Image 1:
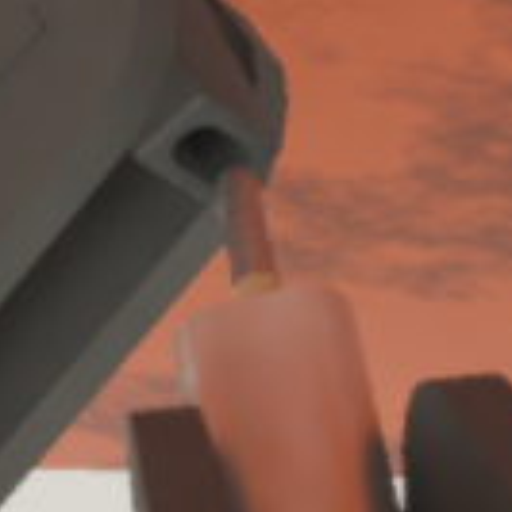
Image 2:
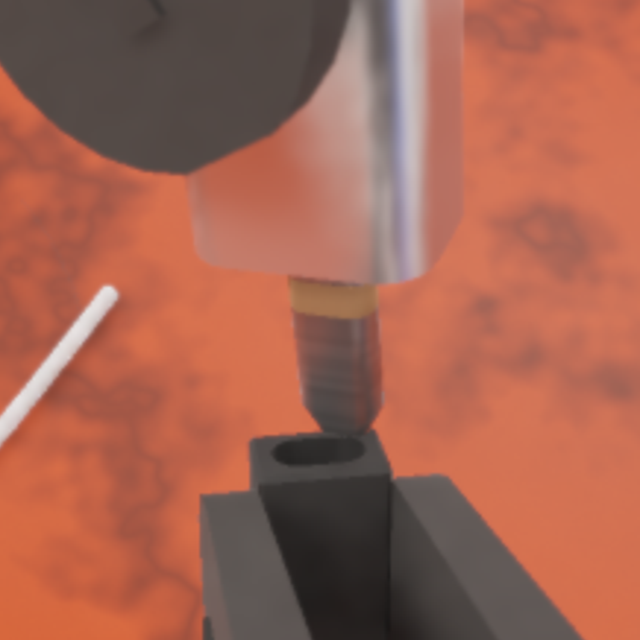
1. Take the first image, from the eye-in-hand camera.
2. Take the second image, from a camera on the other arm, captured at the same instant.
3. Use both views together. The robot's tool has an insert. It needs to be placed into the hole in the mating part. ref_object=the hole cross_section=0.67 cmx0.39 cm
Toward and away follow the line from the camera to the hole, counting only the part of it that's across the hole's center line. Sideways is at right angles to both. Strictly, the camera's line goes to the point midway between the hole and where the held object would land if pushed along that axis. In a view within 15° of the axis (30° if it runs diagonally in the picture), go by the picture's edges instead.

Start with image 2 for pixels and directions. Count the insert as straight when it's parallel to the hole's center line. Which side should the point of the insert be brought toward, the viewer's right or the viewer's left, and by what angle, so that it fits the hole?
The viewer's left, 4°
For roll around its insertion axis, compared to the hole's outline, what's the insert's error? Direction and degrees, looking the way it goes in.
Clockwise 30°
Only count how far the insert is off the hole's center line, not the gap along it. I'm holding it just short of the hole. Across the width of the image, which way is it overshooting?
To the right.
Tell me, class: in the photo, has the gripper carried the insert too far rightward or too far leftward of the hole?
It has carried it too far rightward.
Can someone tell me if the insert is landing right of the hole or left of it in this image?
It's landing right of it.
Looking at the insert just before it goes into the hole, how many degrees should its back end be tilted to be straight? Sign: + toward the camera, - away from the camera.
-11°
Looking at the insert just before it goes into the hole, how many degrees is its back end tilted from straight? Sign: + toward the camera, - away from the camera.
+11°
